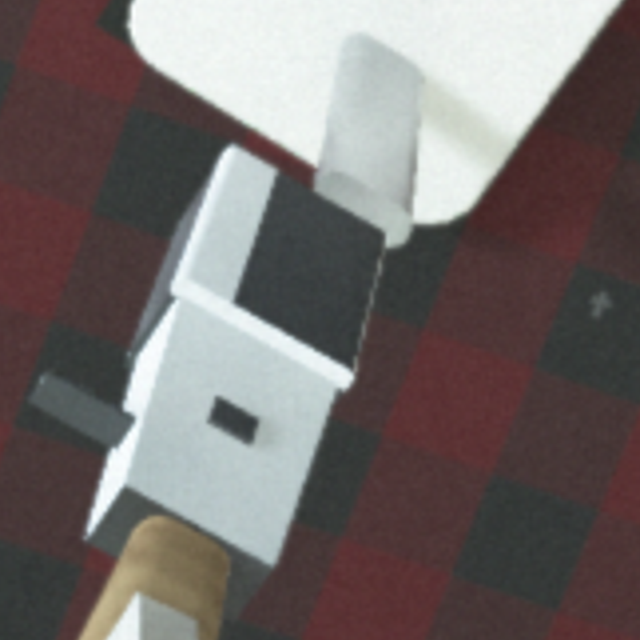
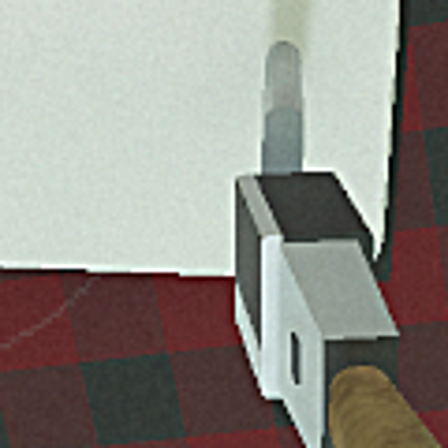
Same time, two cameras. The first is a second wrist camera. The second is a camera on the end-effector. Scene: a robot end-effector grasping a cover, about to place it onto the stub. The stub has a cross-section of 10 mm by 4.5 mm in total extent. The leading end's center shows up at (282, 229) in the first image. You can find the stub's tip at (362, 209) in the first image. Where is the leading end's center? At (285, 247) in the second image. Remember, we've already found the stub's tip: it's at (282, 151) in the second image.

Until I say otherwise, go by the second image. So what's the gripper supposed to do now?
Swing the cover's rear end 8 degrees to the left, pivoting on its leading end. Twist it 2 degrees clockwise, as seen from its rear end. Move the cover 7.1 mm nearer to the camera. Then guide it straight on.
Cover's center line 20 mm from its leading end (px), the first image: (237, 372)
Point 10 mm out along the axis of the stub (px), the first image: (355, 261)
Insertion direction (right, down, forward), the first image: [0.05, -0.26, 0.96]
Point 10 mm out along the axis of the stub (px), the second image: (282, 177)
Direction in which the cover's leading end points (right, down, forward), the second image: [-0.15, -0.45, 0.88]
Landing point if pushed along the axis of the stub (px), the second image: (285, 216)
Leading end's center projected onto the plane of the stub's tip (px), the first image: (294, 174)
